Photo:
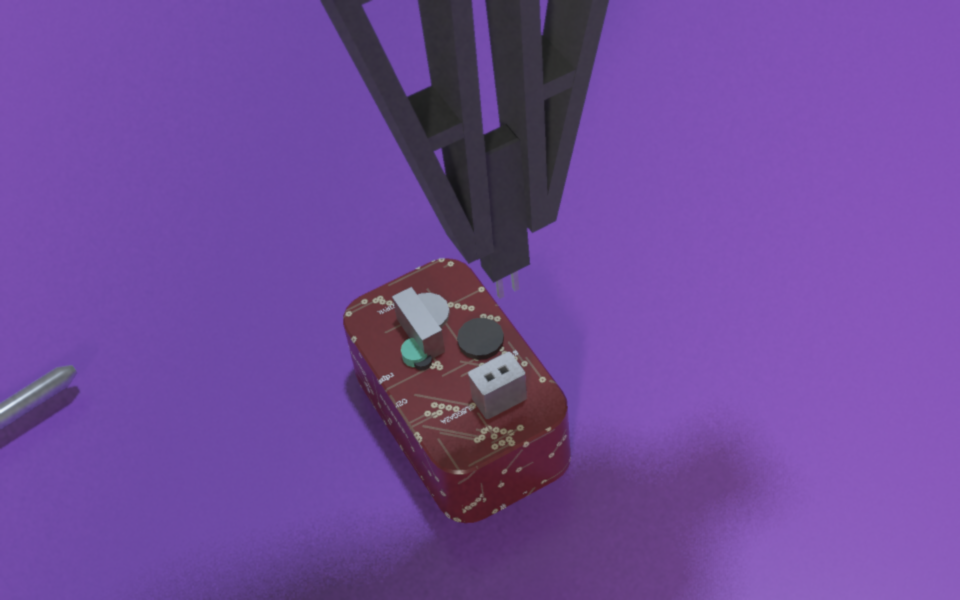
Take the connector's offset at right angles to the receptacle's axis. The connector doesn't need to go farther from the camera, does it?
Yes, it does.

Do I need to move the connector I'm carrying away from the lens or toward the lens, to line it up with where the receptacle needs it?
I need to move it away from the lens.

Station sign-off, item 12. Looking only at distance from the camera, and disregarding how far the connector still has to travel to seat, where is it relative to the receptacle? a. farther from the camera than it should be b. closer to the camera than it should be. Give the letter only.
b

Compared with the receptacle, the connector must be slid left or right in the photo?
Left
